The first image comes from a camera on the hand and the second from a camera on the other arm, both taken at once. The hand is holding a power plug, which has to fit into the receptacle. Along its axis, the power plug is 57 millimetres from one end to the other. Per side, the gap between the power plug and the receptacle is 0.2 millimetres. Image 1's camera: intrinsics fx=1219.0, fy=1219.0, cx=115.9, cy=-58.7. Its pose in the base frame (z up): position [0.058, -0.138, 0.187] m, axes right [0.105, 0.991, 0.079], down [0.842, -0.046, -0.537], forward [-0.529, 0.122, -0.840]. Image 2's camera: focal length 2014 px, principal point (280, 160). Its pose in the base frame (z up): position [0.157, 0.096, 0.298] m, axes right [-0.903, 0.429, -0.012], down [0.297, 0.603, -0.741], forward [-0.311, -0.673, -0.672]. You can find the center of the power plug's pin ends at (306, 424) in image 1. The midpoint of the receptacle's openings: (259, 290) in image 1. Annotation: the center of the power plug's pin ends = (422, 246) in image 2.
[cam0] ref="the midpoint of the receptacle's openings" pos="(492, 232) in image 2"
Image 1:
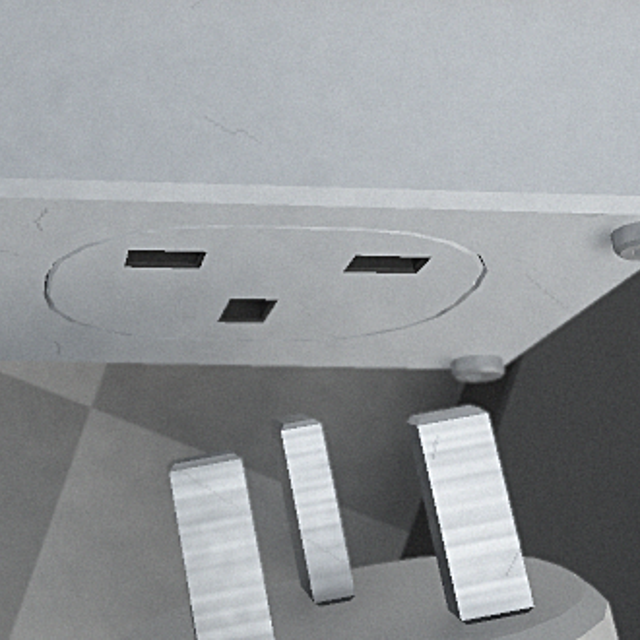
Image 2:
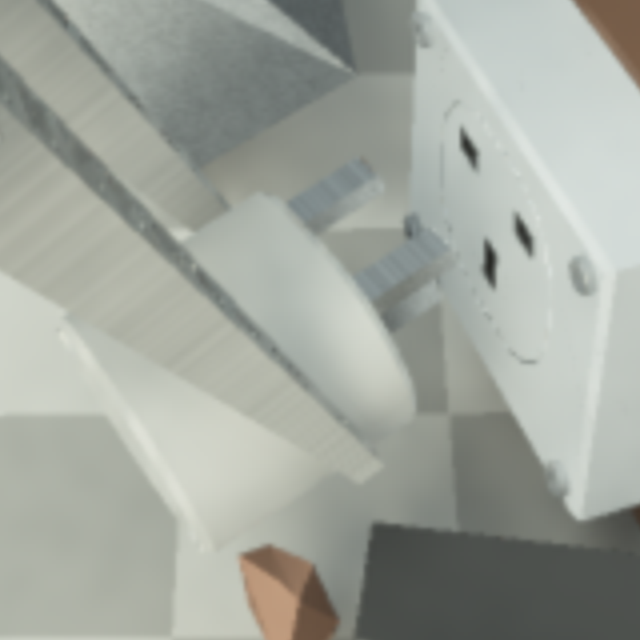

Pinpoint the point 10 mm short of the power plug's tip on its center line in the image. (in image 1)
(328, 538)
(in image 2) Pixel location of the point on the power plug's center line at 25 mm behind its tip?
(296, 328)
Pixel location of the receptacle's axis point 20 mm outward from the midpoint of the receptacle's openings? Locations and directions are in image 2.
(381, 261)
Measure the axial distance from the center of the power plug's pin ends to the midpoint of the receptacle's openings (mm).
14
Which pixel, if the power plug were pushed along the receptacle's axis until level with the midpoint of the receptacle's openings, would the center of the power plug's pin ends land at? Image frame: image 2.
(501, 225)
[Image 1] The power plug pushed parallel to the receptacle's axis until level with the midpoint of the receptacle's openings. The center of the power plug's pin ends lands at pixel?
(294, 279)
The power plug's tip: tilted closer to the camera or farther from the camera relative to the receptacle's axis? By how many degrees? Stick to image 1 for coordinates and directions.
17° closer
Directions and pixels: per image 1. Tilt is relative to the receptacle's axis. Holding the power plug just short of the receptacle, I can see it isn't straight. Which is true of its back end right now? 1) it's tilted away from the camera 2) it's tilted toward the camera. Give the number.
1
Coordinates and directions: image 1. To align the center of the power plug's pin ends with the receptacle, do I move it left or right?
left
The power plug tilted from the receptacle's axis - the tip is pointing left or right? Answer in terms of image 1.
left
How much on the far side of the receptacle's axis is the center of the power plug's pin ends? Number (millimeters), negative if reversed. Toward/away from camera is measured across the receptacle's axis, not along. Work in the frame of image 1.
-4
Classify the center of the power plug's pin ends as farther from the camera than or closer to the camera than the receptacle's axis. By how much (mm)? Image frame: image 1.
4 mm closer
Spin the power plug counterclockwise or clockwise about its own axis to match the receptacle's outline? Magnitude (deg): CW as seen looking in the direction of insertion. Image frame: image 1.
5° clockwise
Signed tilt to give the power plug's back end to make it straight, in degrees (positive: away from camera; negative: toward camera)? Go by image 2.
-4°
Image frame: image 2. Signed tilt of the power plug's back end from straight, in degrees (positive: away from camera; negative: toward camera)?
+4°
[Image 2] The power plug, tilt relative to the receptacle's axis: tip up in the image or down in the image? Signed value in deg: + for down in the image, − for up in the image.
-18
